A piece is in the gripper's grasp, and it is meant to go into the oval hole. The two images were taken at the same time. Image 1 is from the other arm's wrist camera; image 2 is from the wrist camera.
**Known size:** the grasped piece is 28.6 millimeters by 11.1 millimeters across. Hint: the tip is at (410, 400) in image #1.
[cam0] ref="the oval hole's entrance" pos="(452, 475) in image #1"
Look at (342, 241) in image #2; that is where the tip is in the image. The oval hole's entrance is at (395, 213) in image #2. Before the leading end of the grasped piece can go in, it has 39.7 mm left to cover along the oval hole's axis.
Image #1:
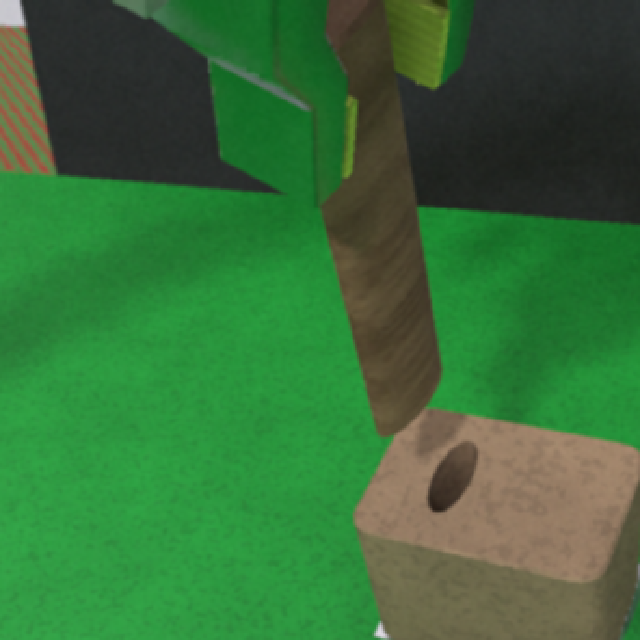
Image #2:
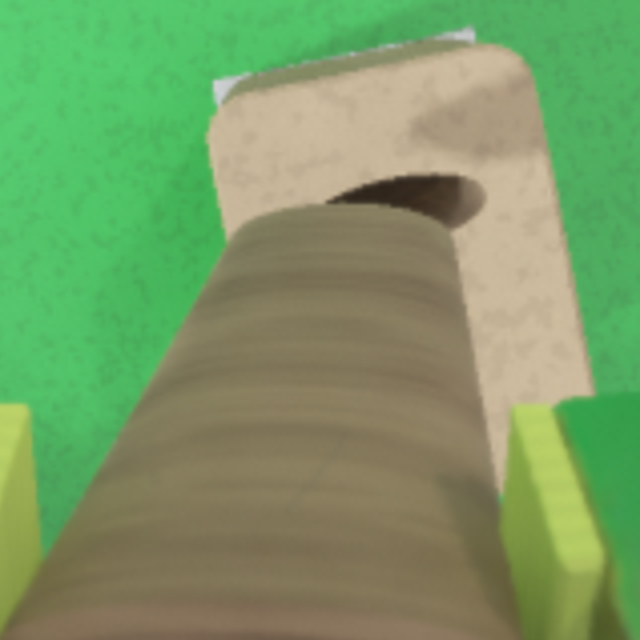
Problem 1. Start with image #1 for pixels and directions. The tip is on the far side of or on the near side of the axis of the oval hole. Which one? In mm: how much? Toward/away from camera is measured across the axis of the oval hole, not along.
Near side, 6.6 mm
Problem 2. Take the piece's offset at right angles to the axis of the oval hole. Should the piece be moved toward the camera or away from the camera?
away from the camera
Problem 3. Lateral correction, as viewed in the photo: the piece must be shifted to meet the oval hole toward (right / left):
Right
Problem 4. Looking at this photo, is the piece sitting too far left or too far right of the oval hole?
It's sitting too far left.
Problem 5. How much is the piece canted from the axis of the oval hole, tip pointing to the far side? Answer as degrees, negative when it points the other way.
6
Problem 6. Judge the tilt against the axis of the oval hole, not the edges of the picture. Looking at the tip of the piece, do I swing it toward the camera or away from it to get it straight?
Toward
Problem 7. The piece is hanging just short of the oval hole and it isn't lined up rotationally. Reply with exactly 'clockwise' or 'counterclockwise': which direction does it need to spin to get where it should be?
counterclockwise
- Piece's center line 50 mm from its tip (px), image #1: (382, 262)
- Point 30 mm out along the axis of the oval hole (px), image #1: (442, 404)
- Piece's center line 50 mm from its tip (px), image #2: (320, 359)
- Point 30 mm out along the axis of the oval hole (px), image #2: (416, 244)
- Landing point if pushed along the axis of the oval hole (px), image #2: (329, 199)
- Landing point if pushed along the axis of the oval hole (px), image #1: (427, 497)
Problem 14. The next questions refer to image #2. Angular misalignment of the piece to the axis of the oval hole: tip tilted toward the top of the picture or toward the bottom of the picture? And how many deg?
Up, 3 deg
